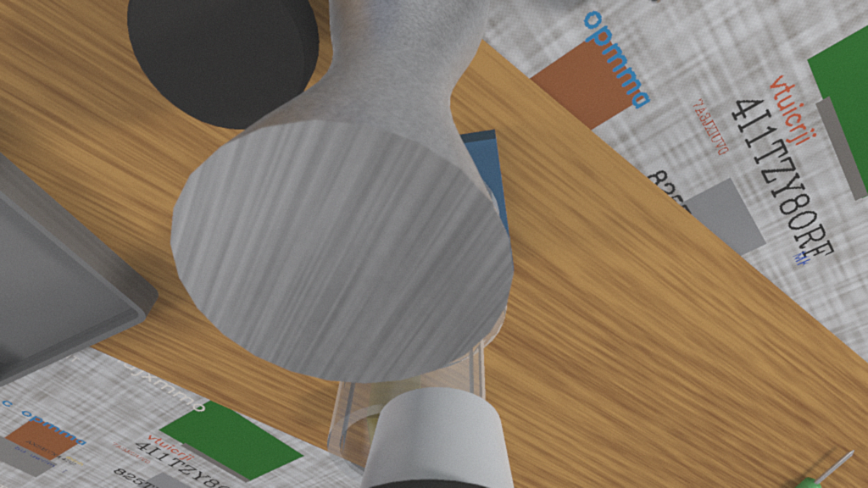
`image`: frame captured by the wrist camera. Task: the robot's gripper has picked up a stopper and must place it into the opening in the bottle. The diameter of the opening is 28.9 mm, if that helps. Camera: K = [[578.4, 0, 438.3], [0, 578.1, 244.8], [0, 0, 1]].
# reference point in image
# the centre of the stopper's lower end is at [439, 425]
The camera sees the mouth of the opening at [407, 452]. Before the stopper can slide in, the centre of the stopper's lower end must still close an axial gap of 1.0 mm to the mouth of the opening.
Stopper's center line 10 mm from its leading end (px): [437, 472]
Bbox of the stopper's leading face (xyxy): [379, 387, 500, 459]
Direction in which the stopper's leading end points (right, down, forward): [0.03, -0.62, 0.79]
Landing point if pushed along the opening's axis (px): [439, 421]
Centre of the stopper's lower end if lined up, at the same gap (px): [406, 456]
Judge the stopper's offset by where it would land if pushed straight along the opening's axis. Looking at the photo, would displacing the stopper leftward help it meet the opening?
Yes
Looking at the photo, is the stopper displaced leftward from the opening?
No
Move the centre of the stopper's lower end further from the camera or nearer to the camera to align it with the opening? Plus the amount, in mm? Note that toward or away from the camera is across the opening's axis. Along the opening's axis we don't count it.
12 mm further
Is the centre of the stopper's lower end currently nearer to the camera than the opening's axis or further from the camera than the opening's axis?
Nearer
